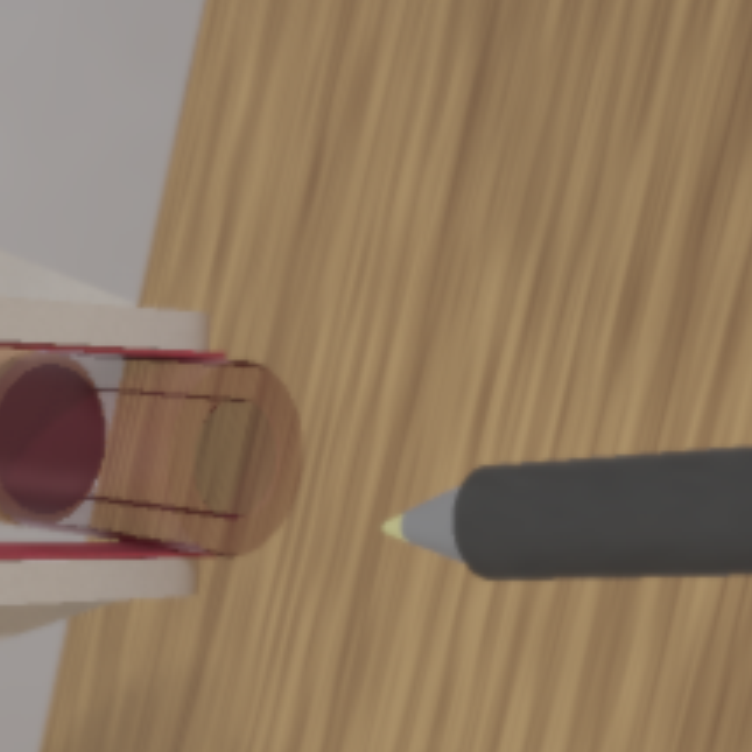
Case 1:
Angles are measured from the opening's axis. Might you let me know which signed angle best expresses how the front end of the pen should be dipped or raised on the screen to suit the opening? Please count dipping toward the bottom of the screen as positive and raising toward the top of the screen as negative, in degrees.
-7°
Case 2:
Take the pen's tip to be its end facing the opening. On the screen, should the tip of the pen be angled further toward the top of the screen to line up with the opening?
Yes
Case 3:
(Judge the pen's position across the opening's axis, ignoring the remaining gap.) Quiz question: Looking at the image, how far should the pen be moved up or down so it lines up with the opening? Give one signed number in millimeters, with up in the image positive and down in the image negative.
+4.5 mm
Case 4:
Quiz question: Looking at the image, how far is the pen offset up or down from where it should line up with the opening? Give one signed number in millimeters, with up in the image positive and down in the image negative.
-4.5 mm
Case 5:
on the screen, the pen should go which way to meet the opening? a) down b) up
b
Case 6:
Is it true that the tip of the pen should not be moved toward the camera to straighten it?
No
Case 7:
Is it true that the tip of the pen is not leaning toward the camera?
Yes
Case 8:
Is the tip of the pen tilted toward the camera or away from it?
away
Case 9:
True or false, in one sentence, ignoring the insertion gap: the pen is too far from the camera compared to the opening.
False, it is not too far from the camera.
